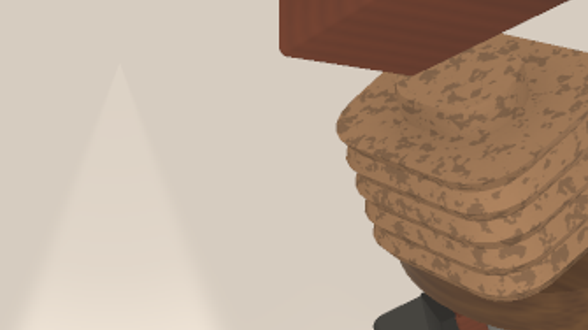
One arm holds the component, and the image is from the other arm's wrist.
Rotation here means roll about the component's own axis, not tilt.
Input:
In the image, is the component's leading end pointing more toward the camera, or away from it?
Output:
Toward
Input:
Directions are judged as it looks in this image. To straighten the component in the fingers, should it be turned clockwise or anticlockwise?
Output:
Clockwise
